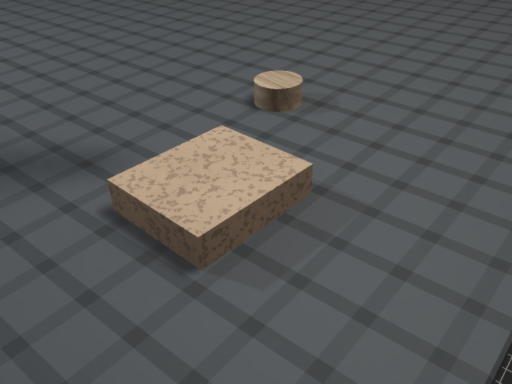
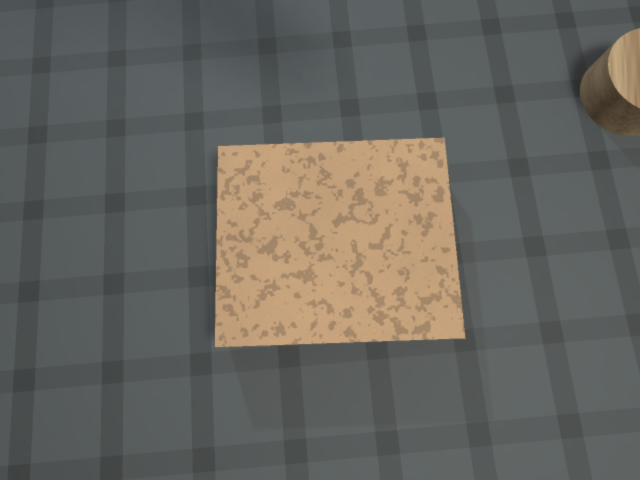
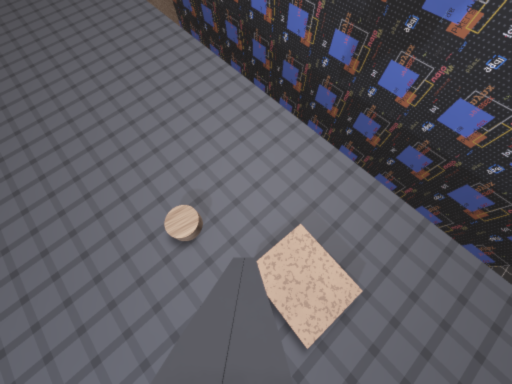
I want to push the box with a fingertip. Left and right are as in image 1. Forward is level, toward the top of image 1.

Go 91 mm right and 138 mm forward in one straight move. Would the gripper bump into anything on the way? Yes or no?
No
